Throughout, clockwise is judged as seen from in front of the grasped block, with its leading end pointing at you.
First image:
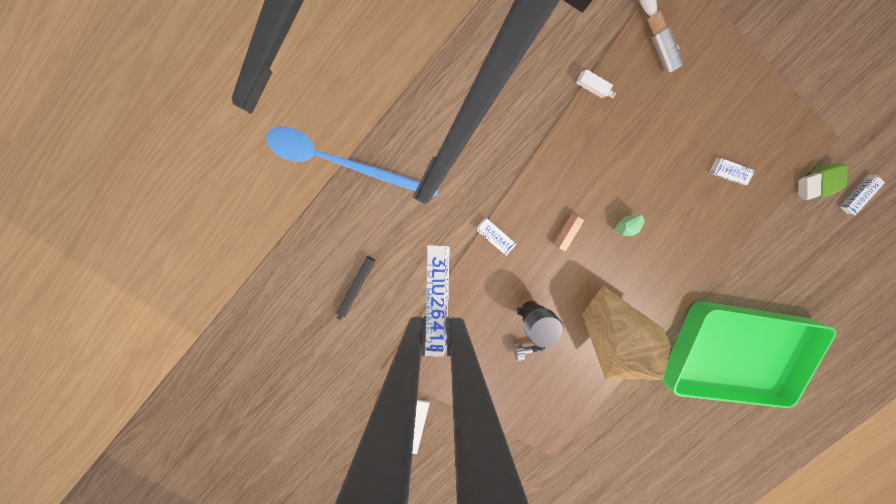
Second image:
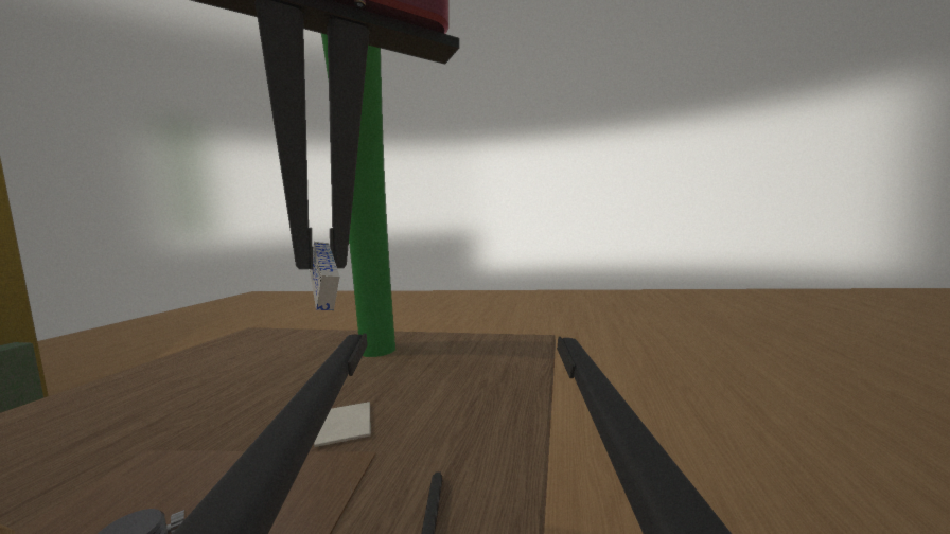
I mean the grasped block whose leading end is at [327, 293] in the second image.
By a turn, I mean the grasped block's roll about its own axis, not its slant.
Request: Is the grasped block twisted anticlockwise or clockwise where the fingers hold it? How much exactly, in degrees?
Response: clockwise, 7°
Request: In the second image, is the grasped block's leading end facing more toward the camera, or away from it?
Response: toward
